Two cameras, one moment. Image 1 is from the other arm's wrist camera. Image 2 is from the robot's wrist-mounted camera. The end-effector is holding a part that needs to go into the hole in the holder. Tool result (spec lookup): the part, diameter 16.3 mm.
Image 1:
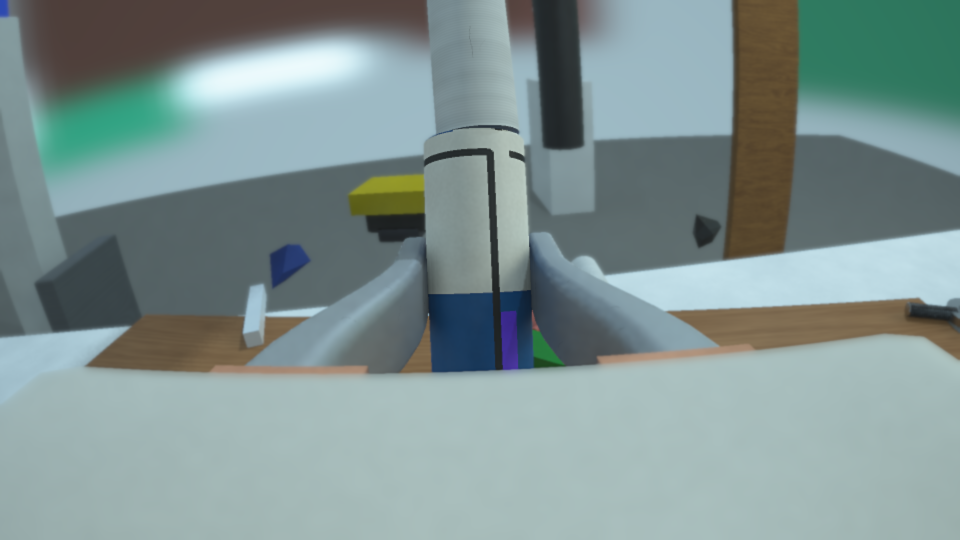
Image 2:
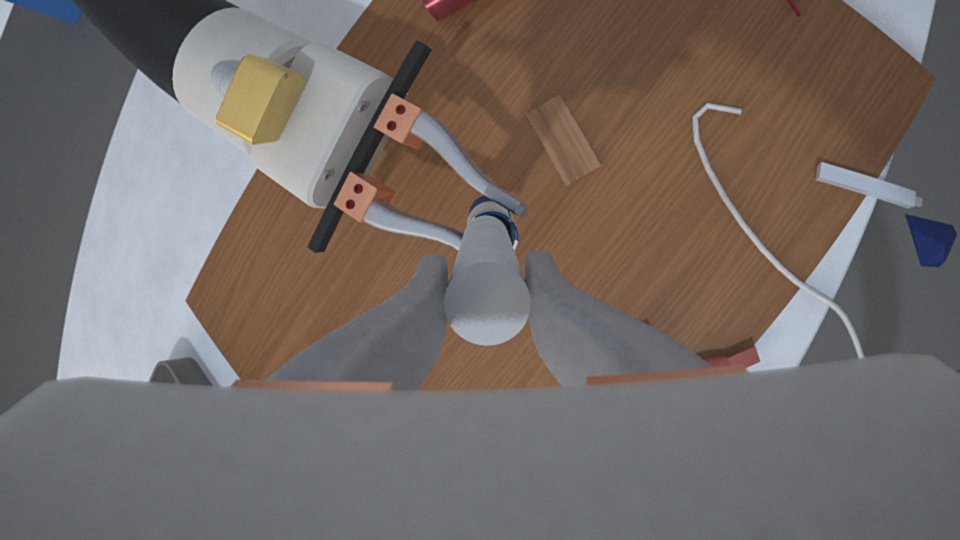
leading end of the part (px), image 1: [478, 136]
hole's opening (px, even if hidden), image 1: [473, 141]
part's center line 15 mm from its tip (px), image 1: [471, 65]
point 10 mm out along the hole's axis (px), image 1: [471, 94]
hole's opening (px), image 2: [491, 237]
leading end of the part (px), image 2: [485, 237]
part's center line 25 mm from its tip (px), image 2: [486, 248]
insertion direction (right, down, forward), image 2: [0.01, -0.25, 0.97]
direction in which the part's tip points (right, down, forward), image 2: [0.01, -0.19, 0.98]
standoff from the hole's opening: 0.6 mm
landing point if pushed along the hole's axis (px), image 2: [485, 237]
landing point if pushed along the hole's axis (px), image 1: [478, 139]

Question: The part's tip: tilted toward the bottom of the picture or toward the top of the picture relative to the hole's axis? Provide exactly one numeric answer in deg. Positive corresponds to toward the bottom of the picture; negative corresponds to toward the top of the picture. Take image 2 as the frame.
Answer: +3

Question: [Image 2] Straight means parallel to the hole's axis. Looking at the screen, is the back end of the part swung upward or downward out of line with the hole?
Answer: upward

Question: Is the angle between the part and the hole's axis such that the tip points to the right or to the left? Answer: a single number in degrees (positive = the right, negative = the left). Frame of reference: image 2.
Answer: 0

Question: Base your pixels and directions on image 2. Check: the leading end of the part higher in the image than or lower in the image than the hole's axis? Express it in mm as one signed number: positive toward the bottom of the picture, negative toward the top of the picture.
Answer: -0.1

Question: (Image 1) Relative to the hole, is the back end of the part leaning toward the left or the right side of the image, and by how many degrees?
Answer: Toward the left side, 3 degrees

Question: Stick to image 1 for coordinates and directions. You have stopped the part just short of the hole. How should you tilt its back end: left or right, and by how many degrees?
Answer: Right, 3°
